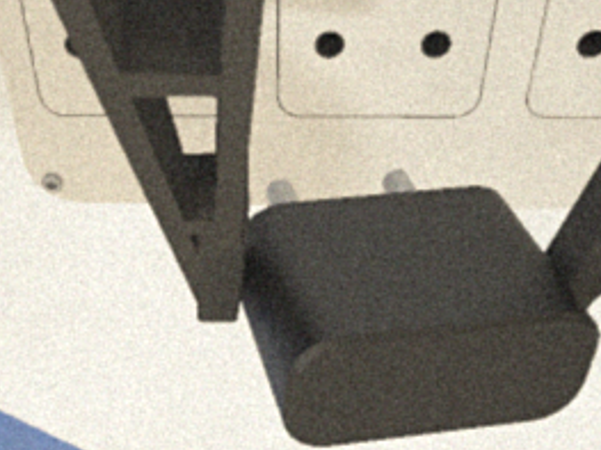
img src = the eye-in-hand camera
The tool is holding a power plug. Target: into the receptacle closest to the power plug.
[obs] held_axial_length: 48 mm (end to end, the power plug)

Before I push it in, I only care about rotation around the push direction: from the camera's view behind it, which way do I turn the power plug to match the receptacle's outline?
Counterclockwise

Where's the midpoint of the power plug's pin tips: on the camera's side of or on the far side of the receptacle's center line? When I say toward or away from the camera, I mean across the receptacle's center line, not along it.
far side

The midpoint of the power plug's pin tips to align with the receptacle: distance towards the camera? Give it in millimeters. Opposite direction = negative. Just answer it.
2

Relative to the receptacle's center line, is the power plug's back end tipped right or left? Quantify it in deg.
16° right

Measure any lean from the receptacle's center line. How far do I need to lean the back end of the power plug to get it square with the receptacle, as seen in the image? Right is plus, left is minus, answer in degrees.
-16°

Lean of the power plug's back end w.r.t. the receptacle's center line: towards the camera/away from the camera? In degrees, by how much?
4° towards

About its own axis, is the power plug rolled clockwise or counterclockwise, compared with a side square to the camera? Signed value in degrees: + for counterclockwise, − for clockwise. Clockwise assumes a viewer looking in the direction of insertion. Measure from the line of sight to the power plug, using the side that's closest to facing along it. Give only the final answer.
-29

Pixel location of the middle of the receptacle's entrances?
(382, 44)

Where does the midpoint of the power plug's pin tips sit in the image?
(336, 184)

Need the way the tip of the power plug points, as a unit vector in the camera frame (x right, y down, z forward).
[-0.18, -0.67, 0.72]

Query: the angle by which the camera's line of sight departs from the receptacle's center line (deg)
30

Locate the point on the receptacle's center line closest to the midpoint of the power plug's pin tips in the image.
(389, 172)

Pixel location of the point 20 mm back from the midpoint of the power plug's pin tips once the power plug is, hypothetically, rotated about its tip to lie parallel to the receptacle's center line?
(336, 268)

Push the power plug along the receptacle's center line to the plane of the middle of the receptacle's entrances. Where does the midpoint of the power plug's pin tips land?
(337, 57)
